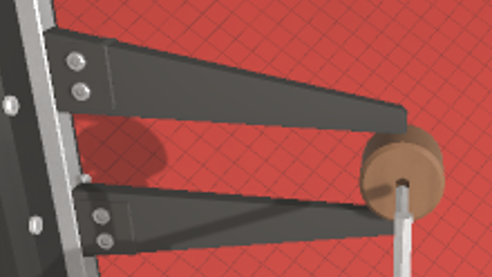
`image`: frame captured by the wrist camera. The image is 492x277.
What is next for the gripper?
It's lined up and straight, so slide it straight in.
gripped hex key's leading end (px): (401, 191)
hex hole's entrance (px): (402, 184)
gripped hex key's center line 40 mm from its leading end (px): (400, 261)
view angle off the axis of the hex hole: 22.4°
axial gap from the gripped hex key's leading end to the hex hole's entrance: 4.1 mm
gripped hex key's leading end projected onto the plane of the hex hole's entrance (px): (402, 185)
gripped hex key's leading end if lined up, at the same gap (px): (402, 190)
